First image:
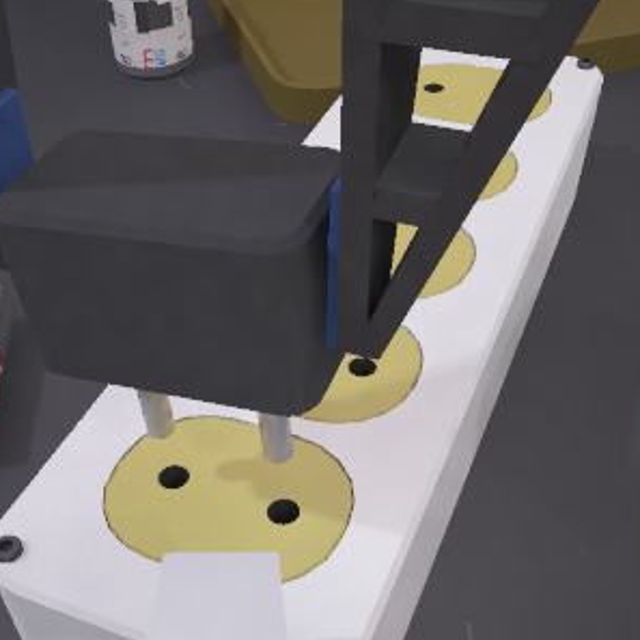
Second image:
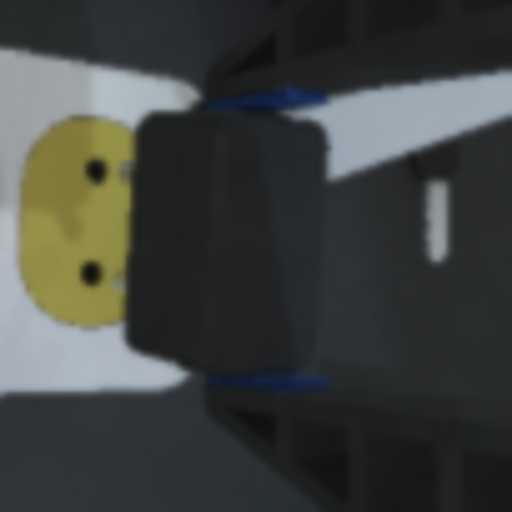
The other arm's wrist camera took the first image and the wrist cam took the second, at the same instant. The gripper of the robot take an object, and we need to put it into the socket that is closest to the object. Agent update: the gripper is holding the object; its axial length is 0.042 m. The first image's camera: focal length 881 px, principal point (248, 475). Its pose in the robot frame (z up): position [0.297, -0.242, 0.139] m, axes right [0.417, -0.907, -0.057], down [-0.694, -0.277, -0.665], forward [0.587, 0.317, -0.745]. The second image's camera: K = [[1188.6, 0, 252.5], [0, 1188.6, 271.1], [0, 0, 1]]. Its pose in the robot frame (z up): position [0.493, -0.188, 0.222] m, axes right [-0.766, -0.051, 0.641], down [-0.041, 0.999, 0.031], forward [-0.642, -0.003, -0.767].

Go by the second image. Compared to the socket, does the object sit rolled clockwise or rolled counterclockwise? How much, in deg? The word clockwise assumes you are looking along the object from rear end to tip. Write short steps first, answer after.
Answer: Across its tip, its midline runs from (119, 290) to (127, 160)
Matched to the socket, that would run from (117, 290) to (129, 161)
So it's rolled about 2° counterclockwise
Final answer: Counterclockwise, 2°
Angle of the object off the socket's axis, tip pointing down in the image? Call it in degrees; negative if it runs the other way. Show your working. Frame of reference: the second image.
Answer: Tip at (123, 226)
30 mm back along its center line: (225, 240)
If it were straight, that would be at (229, 226)
The difference has a component of 14.2 px down in the image
At about 6.32 px/mm, that's 14.2 / 6.32 = 2.2 mm
Its rear end leans asin(2.2 / 30) = 4° that way, so its tip points up in the image
Final answer: -4
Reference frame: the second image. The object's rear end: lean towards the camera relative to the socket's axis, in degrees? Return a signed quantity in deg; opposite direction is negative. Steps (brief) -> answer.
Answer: Tip at (123, 226)
30 mm back along its center line: (225, 240)
If it were straight, that would be at (229, 226)
The difference has a component of 3.2 px towards the camera
At about 4.93 px/mm, that's 3.2 / 4.93 = 0.6 mm
Its rear end leans asin(0.6 / 30) = 1° that way, so its tip points away from the camera
Final answer: 1
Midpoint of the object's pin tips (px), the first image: (219, 442)
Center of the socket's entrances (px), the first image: (227, 494)
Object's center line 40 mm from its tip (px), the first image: (169, 192)
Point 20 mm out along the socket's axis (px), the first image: (216, 400)
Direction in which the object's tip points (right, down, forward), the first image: [0.12, 0.70, 0.71]
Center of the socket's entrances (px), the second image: (94, 222)
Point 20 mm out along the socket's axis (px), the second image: (157, 222)
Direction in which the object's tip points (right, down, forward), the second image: [-0.62, -0.11, 0.78]
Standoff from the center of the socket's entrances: 10.6 mm
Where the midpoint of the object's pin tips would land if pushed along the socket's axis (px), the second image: (91, 226)
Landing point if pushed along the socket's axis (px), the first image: (224, 490)
